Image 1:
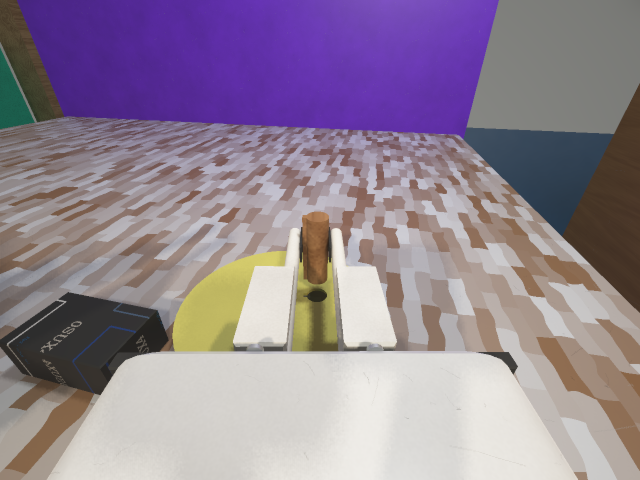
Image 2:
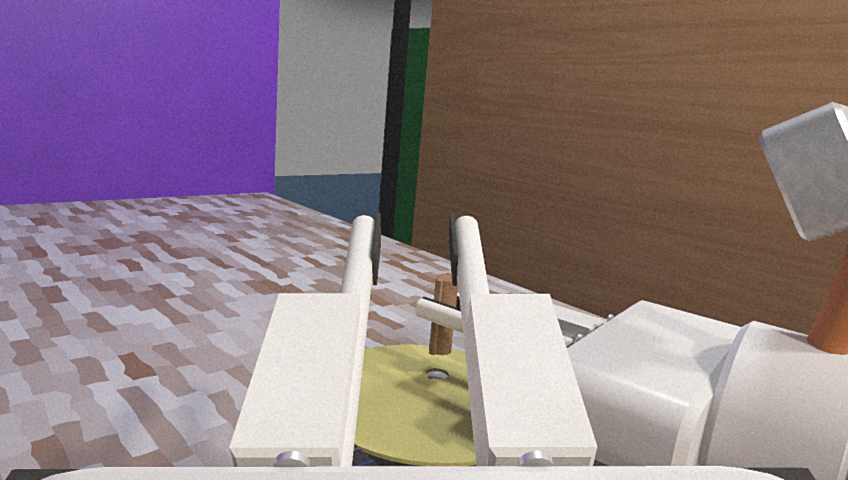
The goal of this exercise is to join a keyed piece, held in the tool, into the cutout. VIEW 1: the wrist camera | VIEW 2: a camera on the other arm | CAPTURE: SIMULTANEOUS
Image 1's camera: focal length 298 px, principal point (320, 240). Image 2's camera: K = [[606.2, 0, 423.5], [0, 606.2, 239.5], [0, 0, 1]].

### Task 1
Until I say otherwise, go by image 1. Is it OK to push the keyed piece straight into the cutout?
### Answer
Yes. It's lined up and straight, so guide it straight in.
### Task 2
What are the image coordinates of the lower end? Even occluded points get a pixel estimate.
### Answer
(317, 277)
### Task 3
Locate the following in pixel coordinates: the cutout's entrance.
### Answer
(316, 295)
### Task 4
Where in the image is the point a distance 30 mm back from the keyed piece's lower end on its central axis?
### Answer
(317, 233)
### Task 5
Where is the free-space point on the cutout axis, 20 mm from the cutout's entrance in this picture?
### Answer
(317, 268)
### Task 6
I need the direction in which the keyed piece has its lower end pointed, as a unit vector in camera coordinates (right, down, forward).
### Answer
[-0.01, 0.85, 0.52]
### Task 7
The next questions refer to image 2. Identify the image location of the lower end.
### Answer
(439, 350)
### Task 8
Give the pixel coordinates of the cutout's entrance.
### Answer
(437, 373)
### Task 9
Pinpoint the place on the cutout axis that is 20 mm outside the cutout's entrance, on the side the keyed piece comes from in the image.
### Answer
(440, 338)
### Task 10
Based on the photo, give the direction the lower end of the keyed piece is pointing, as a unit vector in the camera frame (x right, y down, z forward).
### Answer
[-0.09, 0.97, 0.24]
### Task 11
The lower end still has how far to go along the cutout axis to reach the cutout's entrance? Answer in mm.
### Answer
13 mm
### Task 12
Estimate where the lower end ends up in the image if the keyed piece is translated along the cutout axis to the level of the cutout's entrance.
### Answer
(437, 373)
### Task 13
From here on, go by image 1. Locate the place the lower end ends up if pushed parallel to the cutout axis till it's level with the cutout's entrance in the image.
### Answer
(316, 295)
